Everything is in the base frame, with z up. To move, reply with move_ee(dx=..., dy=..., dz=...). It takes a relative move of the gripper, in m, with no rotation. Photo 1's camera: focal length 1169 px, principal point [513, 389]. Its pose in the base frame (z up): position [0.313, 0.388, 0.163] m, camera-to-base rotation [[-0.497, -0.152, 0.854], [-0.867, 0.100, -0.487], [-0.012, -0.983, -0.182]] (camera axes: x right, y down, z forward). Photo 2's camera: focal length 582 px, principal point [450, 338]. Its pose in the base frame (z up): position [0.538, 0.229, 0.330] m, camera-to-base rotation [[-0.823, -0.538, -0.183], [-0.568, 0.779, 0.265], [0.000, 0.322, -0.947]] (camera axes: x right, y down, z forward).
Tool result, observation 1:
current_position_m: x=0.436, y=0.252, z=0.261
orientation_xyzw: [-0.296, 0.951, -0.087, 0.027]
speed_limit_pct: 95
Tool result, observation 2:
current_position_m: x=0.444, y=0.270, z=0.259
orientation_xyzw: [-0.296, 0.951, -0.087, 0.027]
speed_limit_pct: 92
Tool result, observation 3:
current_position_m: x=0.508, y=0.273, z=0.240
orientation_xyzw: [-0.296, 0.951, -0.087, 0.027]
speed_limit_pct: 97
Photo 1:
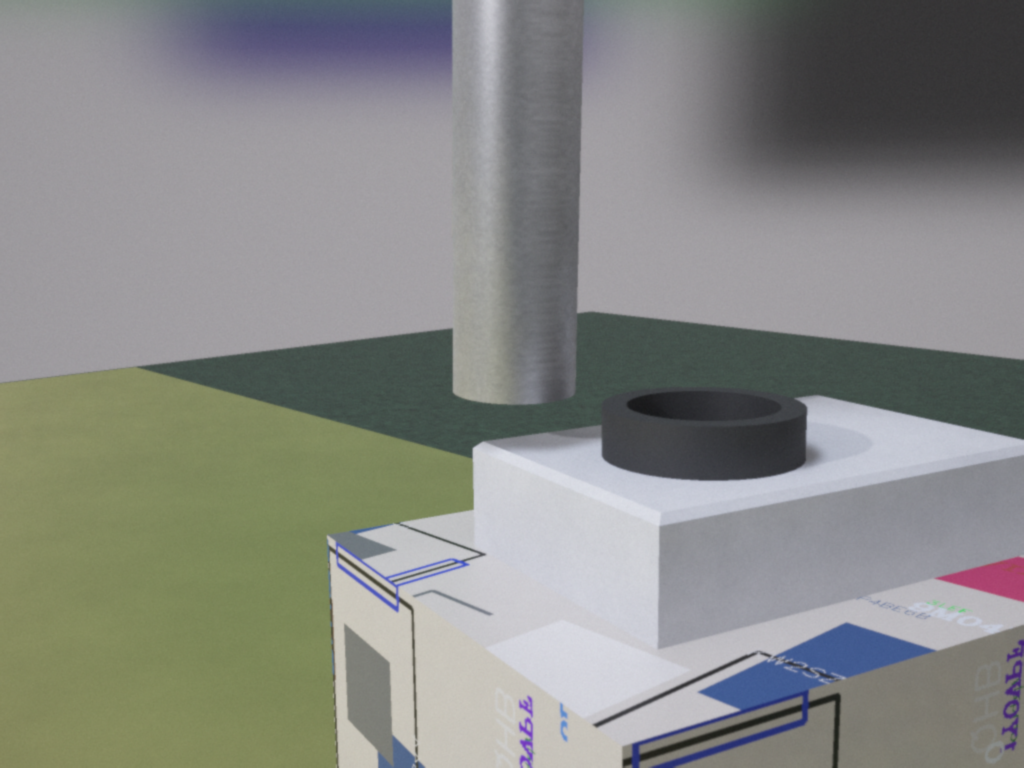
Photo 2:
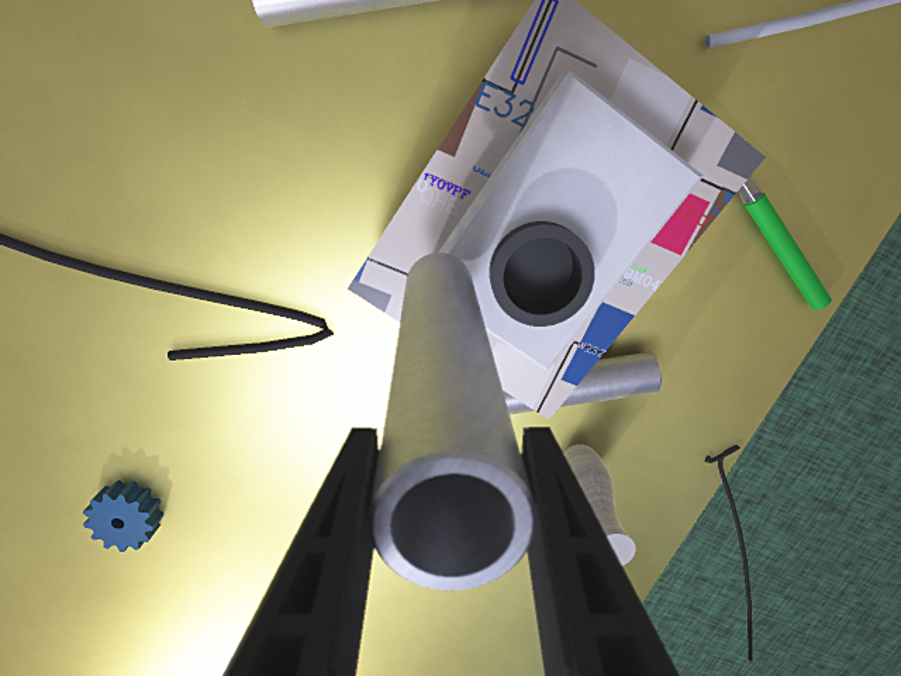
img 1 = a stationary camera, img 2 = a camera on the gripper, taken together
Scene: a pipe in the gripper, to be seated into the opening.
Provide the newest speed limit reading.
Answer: 97%
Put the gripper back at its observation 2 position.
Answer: move_ee(dx=-0.064, dy=-0.003, dz=0.019)
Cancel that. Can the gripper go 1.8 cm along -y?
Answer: move_ee(dx=0.000, dy=-0.018, dz=0.000)
